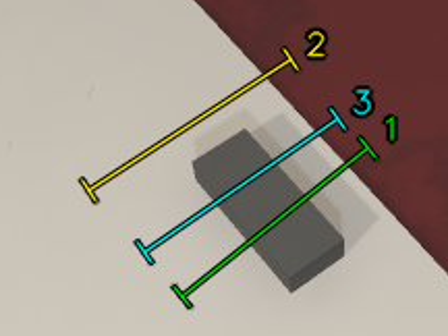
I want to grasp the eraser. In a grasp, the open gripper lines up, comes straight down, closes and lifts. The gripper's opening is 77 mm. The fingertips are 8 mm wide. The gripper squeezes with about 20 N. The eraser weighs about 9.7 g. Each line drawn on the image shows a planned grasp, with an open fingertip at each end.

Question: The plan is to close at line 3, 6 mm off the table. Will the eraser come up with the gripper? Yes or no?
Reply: Yes
